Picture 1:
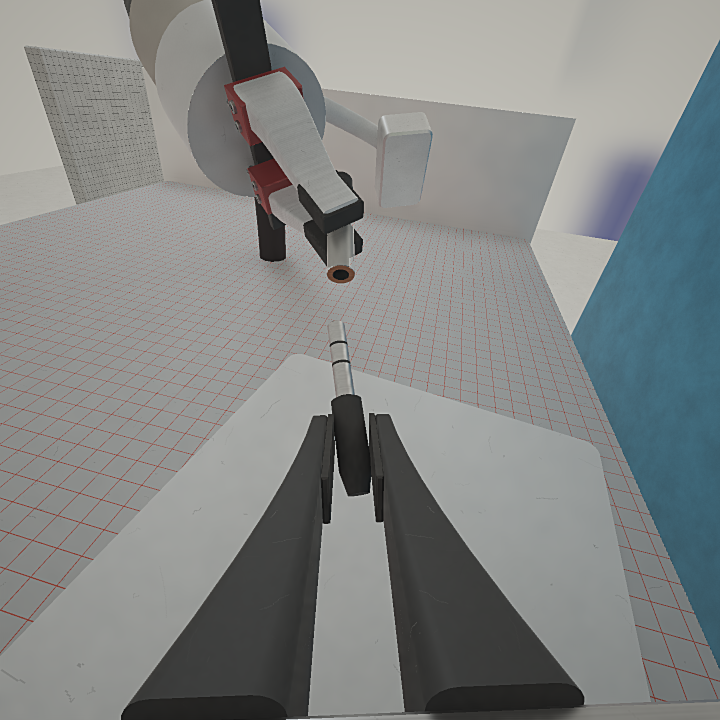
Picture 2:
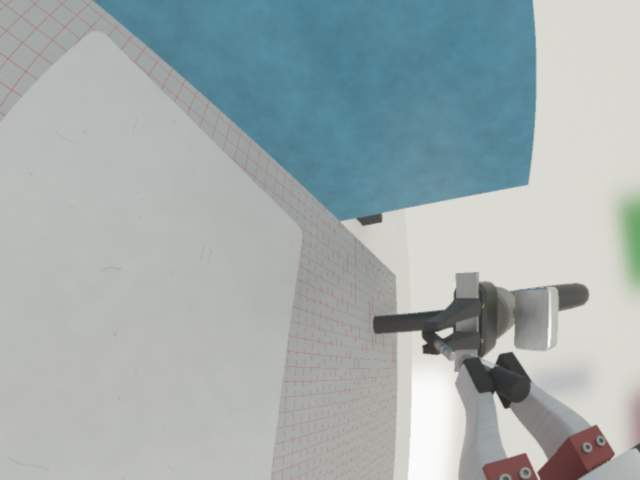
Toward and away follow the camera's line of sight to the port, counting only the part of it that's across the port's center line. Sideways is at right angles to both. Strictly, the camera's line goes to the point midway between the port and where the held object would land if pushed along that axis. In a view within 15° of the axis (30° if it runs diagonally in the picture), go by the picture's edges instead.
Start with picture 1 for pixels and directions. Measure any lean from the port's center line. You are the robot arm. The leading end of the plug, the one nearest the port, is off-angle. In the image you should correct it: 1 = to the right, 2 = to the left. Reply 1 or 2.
1
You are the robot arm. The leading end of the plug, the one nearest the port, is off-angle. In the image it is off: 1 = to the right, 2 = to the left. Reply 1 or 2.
2
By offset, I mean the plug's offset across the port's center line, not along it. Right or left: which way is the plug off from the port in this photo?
It's off to the left.
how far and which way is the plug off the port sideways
2.0 mm left
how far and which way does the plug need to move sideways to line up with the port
2.0 mm right
